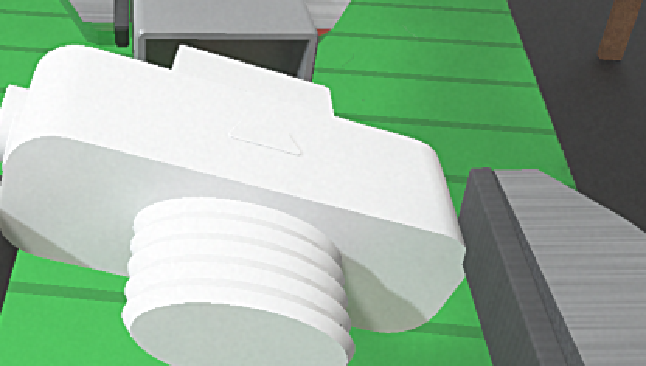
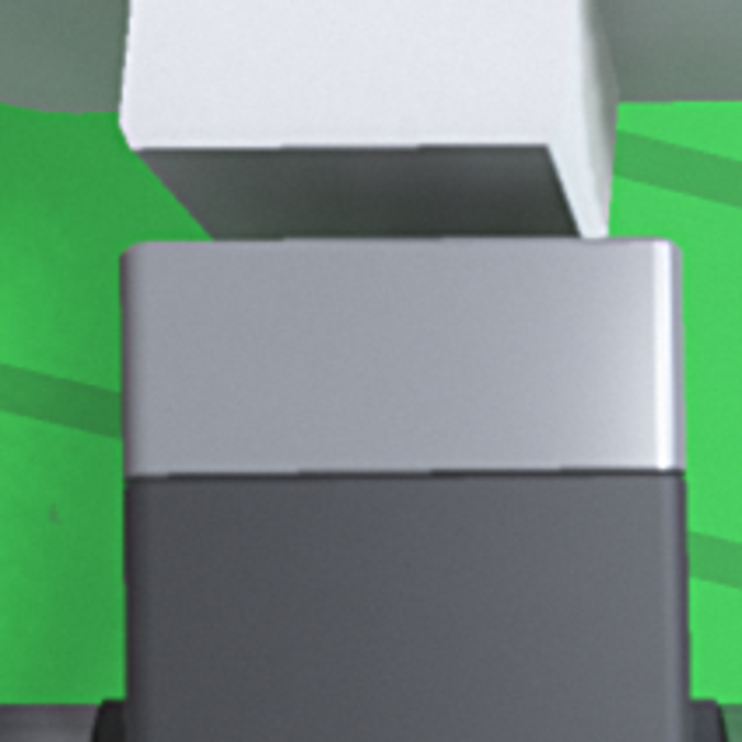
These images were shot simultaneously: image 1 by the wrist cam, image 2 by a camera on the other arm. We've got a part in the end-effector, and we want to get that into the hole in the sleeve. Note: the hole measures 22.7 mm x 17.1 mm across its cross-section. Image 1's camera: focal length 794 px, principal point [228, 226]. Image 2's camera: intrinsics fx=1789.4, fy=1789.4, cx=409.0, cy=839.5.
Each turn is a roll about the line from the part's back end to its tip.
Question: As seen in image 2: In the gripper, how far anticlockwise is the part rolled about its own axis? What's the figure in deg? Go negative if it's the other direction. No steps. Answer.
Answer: 20

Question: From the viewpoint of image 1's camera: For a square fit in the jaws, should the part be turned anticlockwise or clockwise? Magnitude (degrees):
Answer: 20° anticlockwise

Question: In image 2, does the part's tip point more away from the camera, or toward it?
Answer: toward

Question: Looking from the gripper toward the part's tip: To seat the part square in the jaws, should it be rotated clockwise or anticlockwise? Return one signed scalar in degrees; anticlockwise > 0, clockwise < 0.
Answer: 20
